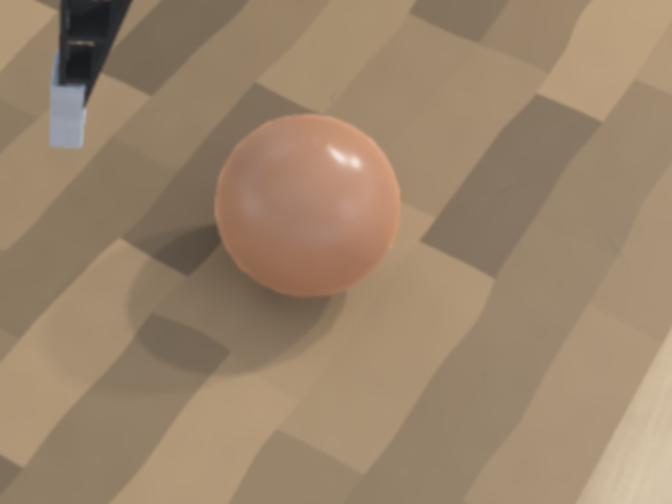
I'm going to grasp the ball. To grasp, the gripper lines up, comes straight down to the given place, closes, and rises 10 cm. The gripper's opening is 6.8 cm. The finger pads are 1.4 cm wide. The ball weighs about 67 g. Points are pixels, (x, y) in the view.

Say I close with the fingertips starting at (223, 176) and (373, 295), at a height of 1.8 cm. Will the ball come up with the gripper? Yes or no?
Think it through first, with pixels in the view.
Way in: clear.
The fingers overlap it by 4.2 cm from their tips.
Width at the pads: 5.9 cm
Once gripped, the pads press on it head-on.
Weight: about 67 g
Center of mass: (306, 205), 0.3 cm horizontally from the middle of where it's gripped
The pads can hold that.
Answer: Yes
